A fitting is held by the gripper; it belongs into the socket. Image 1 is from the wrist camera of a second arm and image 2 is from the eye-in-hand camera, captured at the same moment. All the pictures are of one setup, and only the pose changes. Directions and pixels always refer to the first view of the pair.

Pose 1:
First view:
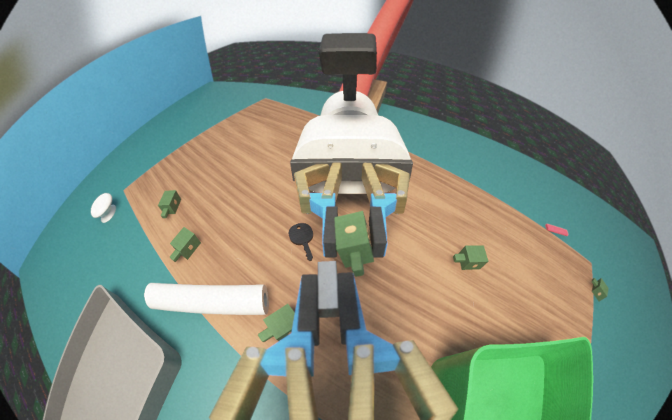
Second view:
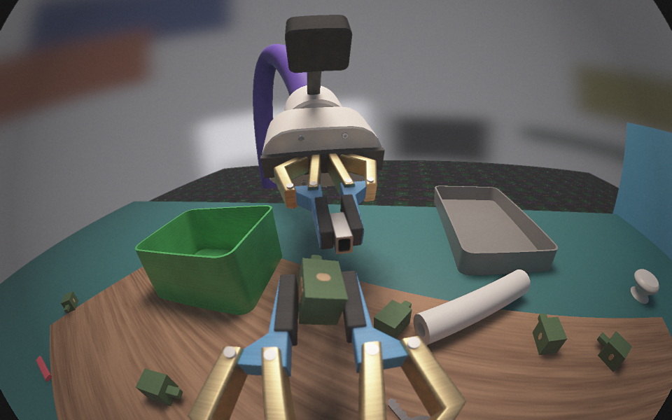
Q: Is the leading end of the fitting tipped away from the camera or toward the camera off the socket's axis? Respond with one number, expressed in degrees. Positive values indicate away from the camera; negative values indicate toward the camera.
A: 0
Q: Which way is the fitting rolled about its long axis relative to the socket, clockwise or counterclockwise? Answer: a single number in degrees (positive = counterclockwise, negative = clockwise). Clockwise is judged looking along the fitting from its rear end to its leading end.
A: -15
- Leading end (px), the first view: (358, 273)

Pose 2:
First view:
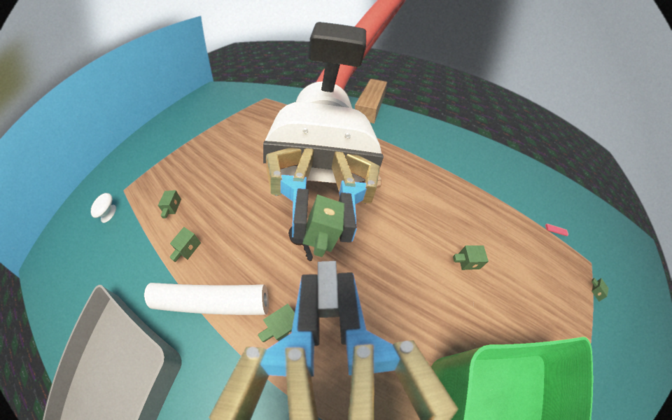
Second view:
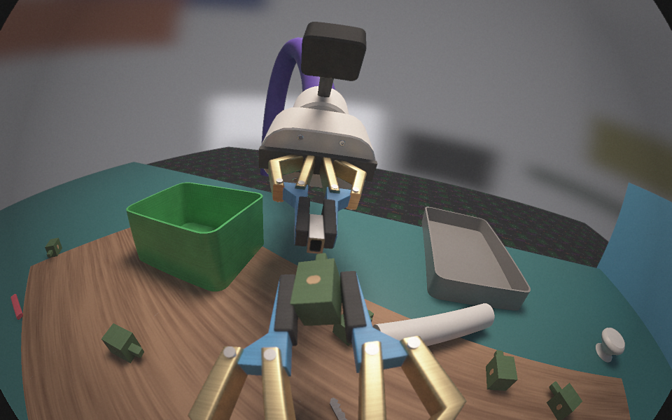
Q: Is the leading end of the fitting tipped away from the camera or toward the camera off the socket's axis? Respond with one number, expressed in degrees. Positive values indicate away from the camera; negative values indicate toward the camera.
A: -4
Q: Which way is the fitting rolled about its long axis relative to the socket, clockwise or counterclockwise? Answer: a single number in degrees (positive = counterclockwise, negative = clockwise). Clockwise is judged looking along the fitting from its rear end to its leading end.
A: 22
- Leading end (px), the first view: (319, 252)

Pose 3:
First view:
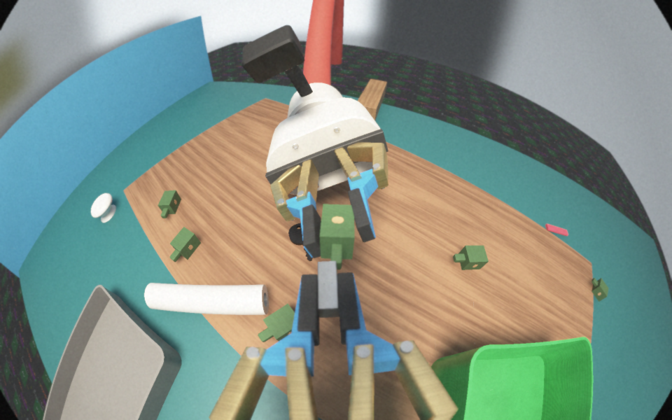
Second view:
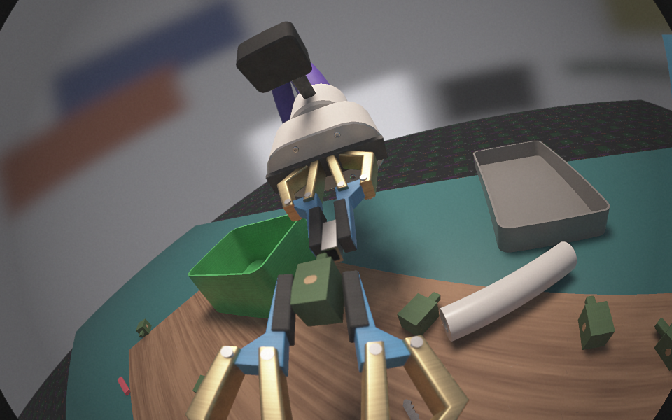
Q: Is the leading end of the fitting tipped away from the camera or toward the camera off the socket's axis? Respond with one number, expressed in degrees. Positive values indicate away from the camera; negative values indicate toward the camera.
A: 0
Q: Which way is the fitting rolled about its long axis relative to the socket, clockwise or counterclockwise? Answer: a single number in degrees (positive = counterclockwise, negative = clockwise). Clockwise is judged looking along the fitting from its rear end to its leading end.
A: 2
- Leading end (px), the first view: (336, 266)

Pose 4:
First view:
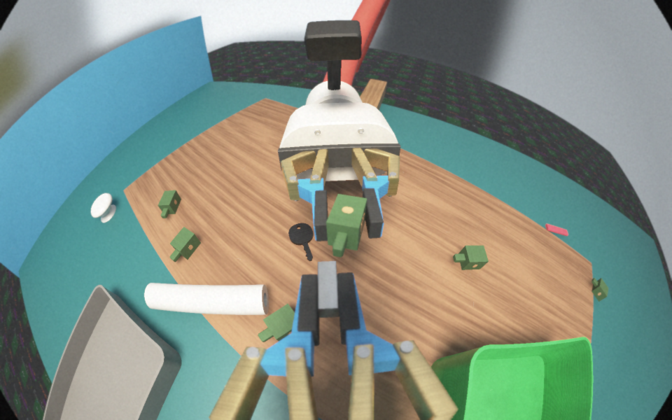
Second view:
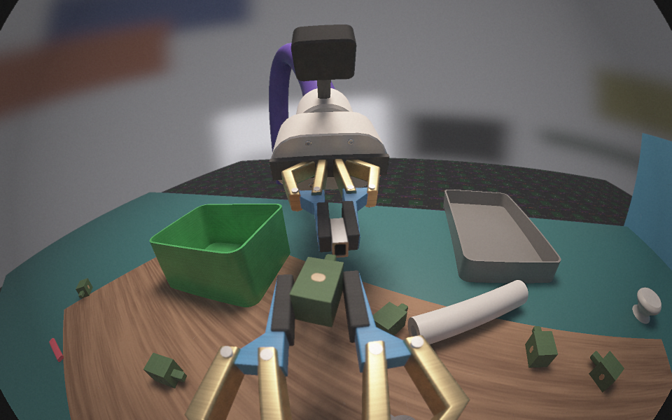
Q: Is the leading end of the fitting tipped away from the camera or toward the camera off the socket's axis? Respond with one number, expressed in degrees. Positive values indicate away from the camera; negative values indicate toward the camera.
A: 0
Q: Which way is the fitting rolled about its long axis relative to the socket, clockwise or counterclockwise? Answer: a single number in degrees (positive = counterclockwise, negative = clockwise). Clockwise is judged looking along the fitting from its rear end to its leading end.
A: 0
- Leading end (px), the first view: (337, 253)

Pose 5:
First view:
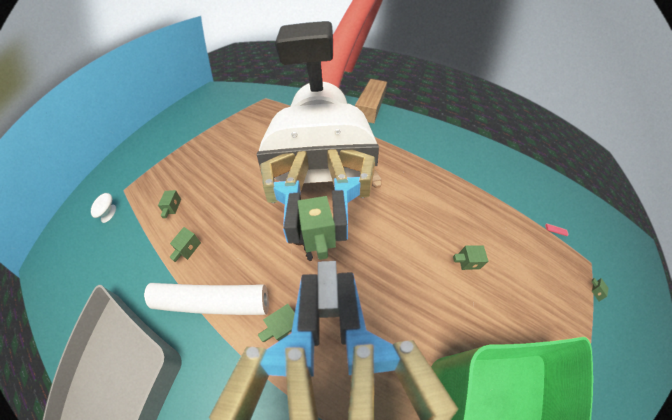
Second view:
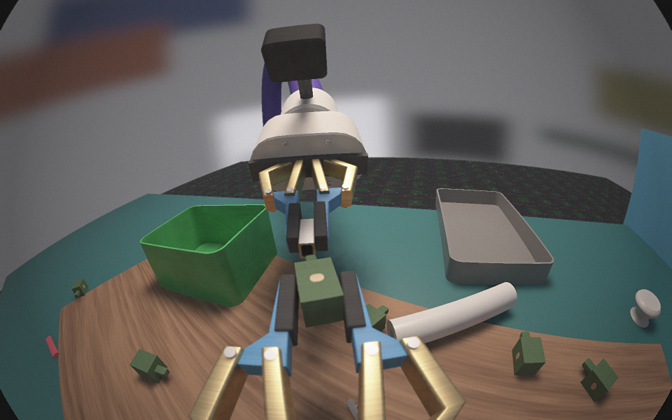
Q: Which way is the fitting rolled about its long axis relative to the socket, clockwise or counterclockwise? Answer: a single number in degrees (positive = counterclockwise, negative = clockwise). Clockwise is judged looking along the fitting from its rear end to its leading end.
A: -1
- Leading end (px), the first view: (323, 255)
